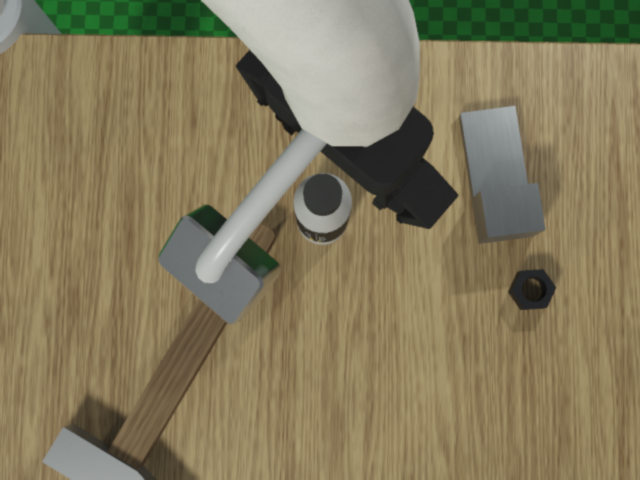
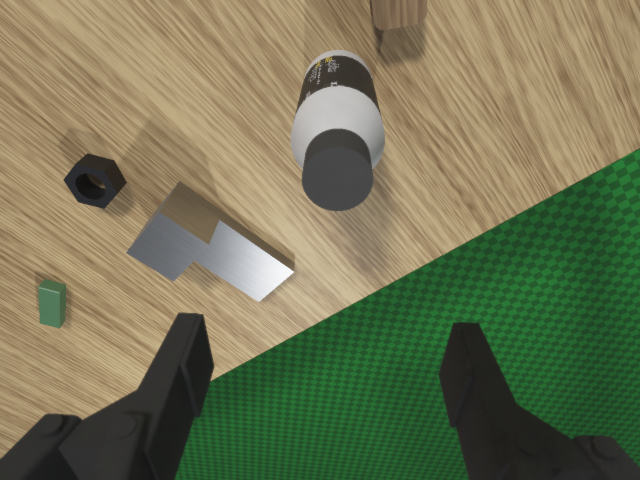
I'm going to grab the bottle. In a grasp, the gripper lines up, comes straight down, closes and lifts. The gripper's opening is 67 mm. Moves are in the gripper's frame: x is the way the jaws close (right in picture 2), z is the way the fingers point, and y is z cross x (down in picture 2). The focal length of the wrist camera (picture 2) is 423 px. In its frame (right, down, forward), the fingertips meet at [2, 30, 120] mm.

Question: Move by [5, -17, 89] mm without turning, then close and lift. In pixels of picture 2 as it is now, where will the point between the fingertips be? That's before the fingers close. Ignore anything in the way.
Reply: [343, 158]

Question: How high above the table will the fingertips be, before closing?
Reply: 106 mm

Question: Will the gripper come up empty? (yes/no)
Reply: no

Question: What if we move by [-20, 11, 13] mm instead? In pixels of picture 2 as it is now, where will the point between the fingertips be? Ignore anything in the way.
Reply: [264, 333]

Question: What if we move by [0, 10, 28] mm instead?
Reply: [327, 301]
